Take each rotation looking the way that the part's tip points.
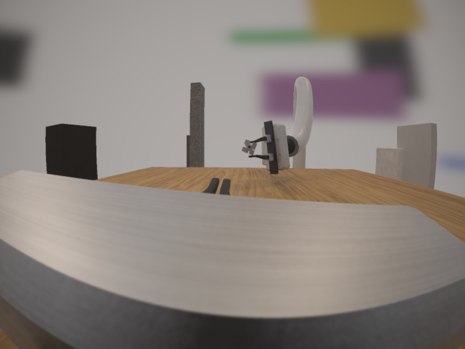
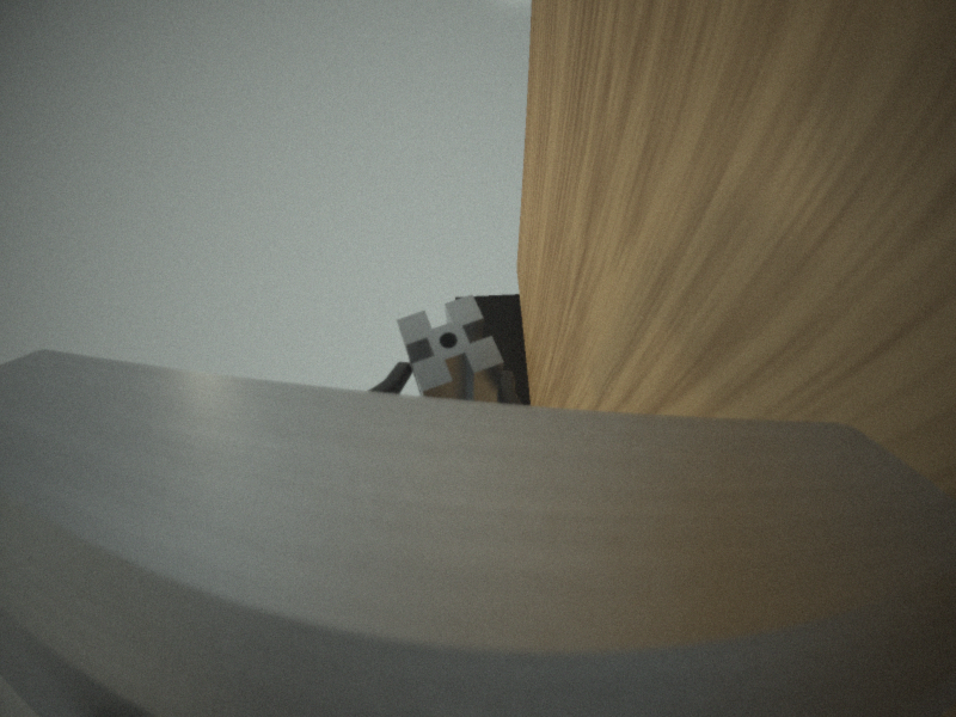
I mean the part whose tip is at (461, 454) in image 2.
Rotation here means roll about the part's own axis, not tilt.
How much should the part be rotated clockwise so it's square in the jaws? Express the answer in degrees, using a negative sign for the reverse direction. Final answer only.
26.7

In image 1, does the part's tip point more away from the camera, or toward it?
toward
